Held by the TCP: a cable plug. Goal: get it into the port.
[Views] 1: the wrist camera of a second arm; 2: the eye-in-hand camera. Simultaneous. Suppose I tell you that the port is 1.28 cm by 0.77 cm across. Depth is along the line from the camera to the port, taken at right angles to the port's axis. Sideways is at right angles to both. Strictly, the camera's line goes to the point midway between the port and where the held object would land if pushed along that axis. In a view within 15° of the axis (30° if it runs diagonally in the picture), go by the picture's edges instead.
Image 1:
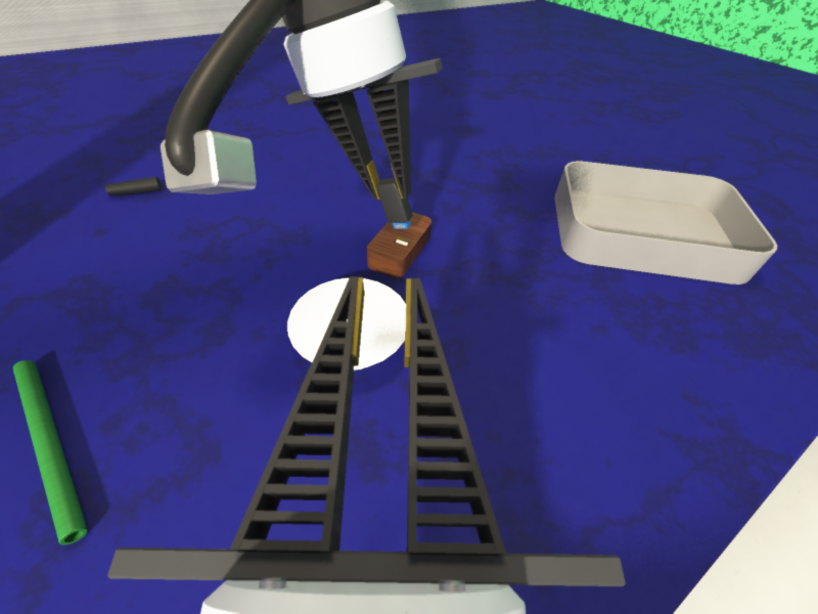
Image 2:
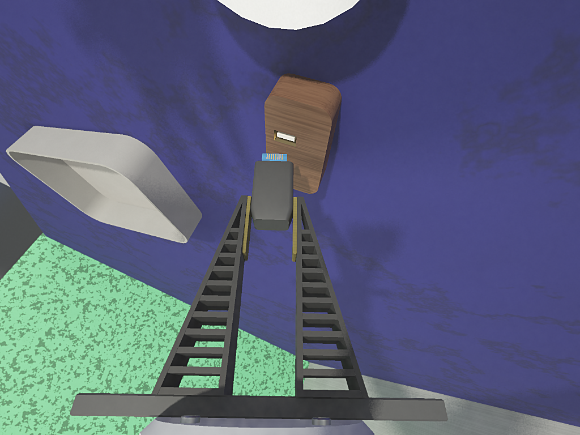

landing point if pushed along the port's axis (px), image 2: [285, 138]
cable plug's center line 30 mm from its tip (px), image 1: [392, 192]
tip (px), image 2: [275, 158]
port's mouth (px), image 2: [285, 138]
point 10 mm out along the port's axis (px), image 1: [402, 231]
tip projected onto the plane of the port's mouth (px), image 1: [402, 241]
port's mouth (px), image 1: [402, 241]
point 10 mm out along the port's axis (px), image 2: [278, 151]
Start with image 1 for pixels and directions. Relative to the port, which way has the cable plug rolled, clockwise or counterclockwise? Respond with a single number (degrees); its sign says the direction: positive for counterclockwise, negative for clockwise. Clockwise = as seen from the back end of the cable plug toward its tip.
1.3
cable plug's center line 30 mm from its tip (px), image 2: [272, 207]
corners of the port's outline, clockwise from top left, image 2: [274, 129], [296, 136], [295, 146], [274, 140]
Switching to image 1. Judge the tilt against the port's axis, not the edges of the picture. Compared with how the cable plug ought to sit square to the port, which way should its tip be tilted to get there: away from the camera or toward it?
Away from the camera
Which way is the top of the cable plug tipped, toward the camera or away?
away
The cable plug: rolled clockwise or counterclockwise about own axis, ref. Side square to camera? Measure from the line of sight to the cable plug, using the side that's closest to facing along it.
clockwise
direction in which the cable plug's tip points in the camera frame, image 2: [0.01, -0.86, 0.51]
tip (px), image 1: [402, 226]
